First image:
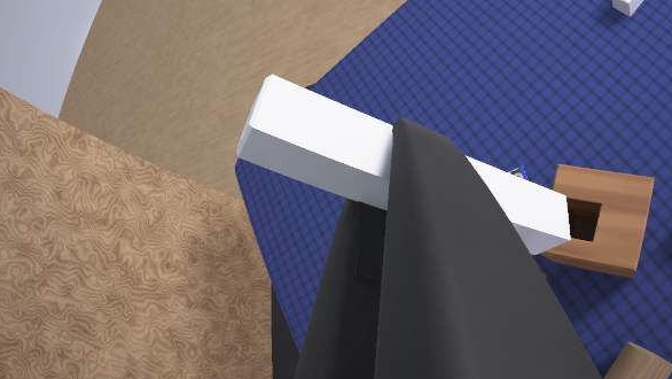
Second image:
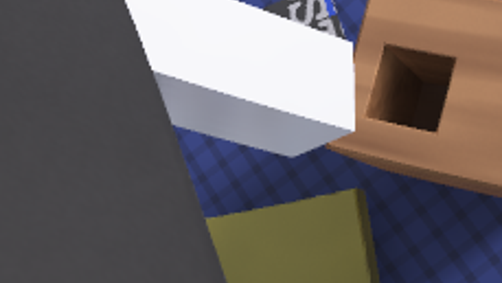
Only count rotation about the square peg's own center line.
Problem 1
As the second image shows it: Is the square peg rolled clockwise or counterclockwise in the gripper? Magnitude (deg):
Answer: 15° clockwise

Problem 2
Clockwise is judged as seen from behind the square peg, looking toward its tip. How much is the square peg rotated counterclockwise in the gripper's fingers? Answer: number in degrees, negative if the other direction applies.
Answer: -15

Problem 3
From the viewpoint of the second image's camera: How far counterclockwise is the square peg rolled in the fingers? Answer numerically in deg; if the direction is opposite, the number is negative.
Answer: -15
